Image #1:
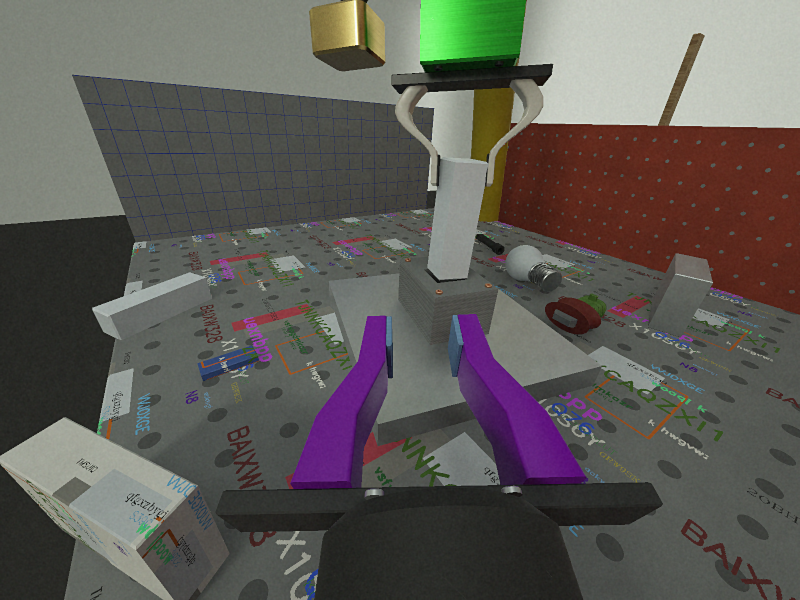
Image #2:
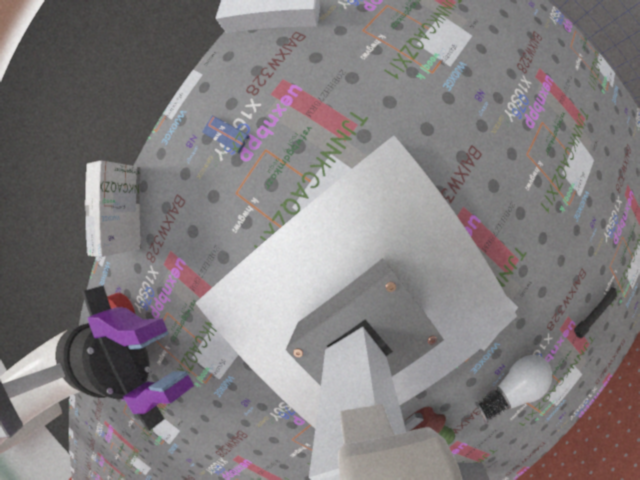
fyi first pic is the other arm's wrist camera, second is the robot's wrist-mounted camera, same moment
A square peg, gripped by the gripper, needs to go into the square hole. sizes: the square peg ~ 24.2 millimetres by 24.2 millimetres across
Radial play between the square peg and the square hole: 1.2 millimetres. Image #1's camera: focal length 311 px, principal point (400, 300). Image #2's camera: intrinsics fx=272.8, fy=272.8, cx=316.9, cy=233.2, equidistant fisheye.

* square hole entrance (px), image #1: (445, 274)
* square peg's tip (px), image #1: (446, 273)
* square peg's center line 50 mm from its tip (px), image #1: (456, 210)
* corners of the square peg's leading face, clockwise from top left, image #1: (429, 269), (453, 268), (464, 278), (439, 280)
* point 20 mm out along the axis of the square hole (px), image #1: (448, 250)
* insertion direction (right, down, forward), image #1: [-0.04, 0.87, 0.48]
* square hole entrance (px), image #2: (360, 349)
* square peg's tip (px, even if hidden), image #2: (356, 352)
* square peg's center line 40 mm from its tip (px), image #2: (360, 399)
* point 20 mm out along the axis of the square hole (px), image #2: (361, 368)
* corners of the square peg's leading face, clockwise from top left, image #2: (328, 349), (362, 328), (383, 356), (350, 374)
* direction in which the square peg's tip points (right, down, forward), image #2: [0.08, -0.11, 0.99]
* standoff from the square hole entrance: 1.6 mm
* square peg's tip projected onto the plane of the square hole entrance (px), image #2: (356, 351)
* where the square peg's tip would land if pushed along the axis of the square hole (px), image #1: (446, 275)

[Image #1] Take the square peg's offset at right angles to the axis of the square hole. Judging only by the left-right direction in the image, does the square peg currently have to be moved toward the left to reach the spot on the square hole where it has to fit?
Yes

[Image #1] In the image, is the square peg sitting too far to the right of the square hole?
Yes

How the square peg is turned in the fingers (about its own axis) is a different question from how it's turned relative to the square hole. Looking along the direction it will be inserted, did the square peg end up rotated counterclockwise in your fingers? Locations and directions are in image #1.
Yes

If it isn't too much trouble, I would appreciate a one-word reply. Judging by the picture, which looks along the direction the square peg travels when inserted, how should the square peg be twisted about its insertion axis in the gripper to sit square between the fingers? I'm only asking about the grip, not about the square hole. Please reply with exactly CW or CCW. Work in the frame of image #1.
CW

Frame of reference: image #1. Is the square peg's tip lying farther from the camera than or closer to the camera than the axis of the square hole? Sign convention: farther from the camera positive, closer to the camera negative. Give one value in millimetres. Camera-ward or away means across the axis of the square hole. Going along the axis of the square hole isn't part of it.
-2.4

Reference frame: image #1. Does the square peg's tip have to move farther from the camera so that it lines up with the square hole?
yes

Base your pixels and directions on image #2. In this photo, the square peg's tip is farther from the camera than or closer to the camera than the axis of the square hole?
farther

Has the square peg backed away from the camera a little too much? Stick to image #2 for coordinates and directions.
Yes
